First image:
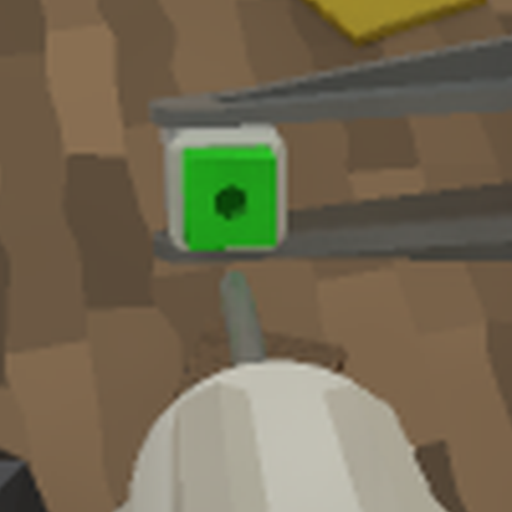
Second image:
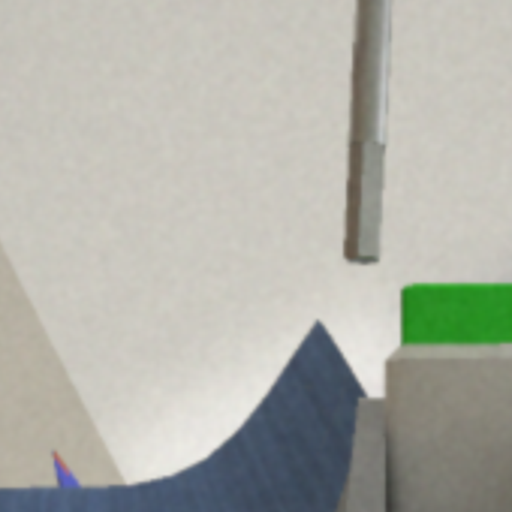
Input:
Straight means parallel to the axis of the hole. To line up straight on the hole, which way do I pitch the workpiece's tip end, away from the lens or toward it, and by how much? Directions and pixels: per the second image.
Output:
Away from the lens, 2°

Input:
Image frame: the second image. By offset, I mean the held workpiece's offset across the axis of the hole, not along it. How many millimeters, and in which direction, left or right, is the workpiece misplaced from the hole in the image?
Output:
8.4 mm, left

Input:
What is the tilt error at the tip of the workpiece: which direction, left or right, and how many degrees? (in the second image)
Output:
Left, 3°

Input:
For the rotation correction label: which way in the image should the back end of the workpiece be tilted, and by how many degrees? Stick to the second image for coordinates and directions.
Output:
Left, 3°

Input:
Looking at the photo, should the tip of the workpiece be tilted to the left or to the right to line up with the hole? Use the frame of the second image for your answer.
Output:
To the right.
